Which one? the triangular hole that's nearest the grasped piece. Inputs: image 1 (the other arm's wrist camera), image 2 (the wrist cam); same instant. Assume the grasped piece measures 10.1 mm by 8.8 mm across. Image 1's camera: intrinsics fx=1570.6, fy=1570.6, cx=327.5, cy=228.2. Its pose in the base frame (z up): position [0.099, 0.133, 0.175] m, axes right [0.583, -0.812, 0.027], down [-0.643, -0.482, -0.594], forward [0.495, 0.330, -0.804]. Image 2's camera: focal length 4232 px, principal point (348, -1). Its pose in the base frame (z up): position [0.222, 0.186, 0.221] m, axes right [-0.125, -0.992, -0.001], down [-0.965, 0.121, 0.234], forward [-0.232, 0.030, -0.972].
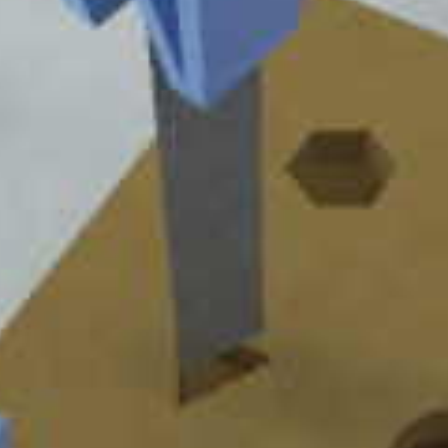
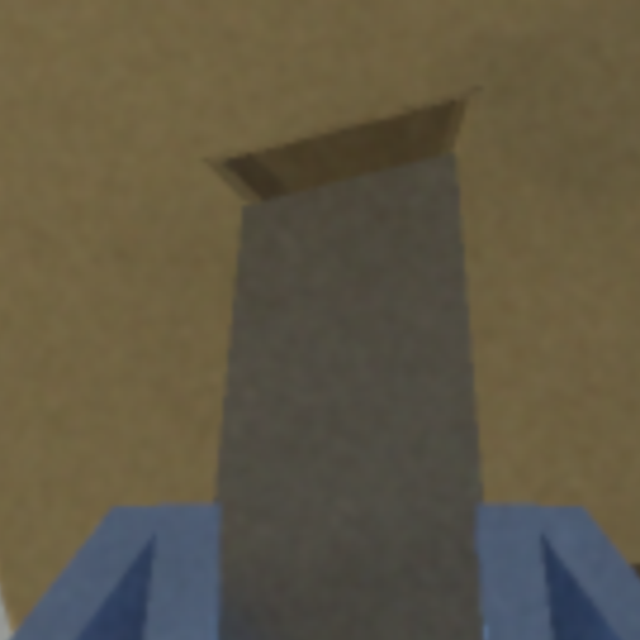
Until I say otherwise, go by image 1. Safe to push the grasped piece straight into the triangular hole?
Yes. It's lined up and straight, so push it straight in.
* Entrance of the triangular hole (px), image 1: (211, 357)
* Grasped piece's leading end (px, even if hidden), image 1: (209, 335)
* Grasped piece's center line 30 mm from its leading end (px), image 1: (197, 156)
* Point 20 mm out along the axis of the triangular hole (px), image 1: (205, 249)
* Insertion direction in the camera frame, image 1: [-0.03, 0.59, 0.80]
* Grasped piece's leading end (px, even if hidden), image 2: (365, 235)
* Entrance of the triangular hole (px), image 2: (363, 201)
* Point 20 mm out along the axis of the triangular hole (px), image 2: (364, 333)
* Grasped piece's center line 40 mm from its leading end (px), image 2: (366, 551)
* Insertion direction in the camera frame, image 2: [0.00, -0.23, 0.97]
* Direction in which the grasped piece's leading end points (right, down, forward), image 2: [0.00, -0.23, 0.97]
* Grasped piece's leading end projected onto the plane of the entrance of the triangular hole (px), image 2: (365, 206)
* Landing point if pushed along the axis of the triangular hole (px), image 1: (210, 359)

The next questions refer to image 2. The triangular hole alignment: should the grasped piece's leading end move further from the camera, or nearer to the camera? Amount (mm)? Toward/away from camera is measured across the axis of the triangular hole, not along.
0 mm

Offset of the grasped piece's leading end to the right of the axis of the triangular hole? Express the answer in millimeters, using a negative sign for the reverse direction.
0

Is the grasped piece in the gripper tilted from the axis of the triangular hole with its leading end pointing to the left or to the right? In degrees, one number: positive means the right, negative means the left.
0.1
